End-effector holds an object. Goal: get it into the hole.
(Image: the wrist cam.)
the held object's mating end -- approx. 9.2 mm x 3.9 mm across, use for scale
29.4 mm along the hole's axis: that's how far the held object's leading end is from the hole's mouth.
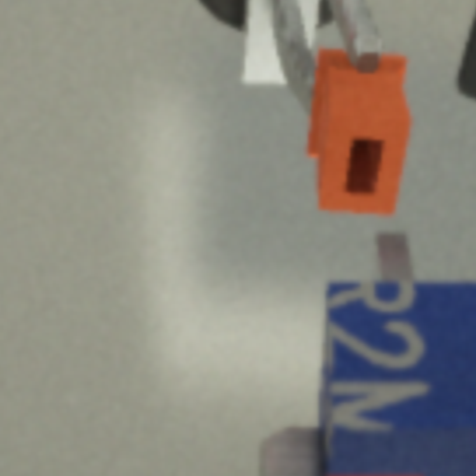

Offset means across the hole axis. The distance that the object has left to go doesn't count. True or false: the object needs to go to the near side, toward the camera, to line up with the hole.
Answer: False

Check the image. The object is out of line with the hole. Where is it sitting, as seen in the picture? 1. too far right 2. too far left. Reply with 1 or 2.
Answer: 1

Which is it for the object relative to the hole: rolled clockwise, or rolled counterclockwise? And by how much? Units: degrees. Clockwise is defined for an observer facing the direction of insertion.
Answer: Counterclockwise, 4.2°
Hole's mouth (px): (363, 166)
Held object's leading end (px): (387, 259)
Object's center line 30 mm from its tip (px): (411, 440)
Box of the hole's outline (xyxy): [343, 137, 384, 195]
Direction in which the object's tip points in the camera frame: [0.05, -0.51, 0.86]
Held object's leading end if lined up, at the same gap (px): (379, 284)
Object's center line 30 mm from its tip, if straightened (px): (411, 440)
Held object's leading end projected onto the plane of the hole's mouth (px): (369, 144)
